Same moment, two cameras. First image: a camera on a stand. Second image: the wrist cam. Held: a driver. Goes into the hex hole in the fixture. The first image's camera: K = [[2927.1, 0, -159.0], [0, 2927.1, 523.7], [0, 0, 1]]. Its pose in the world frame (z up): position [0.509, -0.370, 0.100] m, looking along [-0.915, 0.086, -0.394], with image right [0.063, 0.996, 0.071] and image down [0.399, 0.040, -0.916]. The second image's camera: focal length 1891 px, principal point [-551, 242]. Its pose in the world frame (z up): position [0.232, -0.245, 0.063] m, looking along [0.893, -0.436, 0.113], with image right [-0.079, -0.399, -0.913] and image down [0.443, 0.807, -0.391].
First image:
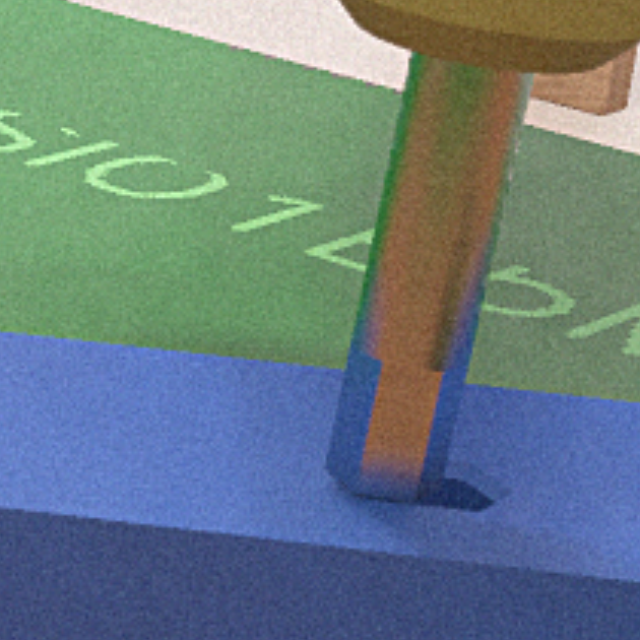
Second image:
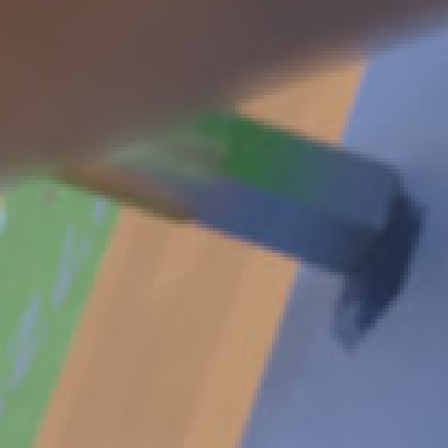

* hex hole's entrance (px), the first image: [437, 482]
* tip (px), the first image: [381, 484]
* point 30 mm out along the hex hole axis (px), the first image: [507, 58]
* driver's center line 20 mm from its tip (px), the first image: [441, 207]
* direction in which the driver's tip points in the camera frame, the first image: [-0.12, 0.91, 0.40]
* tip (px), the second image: [371, 220]
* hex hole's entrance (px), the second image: [376, 271]
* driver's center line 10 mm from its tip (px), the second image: [205, 162]
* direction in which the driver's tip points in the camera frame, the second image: [0.93, 0.34, -0.10]
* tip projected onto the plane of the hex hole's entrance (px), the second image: [376, 222]
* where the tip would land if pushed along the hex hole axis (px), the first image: [380, 489]

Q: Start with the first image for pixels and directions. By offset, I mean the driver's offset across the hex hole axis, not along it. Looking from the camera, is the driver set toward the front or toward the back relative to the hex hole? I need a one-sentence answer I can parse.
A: It is set toward the front.

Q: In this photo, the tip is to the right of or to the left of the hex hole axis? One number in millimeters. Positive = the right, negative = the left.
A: -3.8

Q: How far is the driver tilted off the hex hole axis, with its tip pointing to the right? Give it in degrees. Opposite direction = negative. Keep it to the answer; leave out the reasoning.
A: -3

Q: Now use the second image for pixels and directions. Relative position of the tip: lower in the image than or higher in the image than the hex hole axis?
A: higher

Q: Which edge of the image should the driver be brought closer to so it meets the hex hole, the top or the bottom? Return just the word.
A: bottom
